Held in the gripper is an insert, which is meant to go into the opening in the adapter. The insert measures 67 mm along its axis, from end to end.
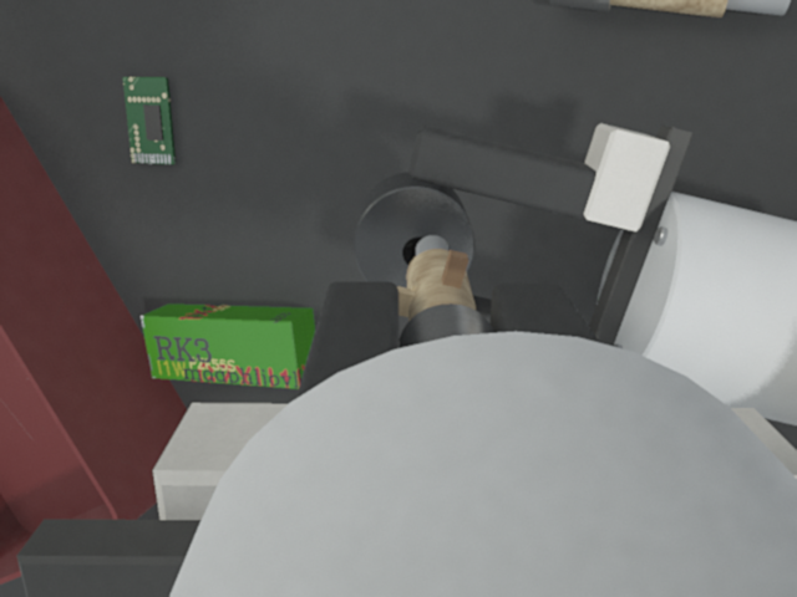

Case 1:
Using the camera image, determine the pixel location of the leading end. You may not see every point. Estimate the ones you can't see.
[432, 250]
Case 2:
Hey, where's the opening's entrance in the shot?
[418, 252]
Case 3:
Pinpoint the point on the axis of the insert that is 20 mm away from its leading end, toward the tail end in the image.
[437, 283]
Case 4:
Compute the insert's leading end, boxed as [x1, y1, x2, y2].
[416, 235, 448, 265]
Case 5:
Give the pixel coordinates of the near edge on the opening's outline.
[416, 236]
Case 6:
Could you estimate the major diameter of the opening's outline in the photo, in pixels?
33 px
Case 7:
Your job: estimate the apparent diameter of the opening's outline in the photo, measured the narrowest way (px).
32 px
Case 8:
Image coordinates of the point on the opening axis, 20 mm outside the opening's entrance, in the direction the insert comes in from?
[421, 277]
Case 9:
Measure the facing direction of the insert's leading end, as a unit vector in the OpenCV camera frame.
[-0.01, -0.41, 0.91]
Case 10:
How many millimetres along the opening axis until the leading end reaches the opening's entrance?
11.3 mm
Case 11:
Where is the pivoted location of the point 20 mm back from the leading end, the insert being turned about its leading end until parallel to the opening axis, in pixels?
[437, 277]
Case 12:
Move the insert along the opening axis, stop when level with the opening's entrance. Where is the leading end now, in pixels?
[430, 238]
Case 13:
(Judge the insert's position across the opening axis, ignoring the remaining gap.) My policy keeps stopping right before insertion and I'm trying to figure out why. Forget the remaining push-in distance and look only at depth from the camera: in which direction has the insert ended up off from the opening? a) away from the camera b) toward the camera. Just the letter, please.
b
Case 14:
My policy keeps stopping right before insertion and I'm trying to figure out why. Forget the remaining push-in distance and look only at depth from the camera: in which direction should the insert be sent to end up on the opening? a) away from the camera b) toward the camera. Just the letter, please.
a
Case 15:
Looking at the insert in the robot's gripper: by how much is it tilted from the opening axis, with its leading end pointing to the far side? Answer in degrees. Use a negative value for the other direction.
-4
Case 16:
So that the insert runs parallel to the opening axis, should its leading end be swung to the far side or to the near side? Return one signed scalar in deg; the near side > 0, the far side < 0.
-4
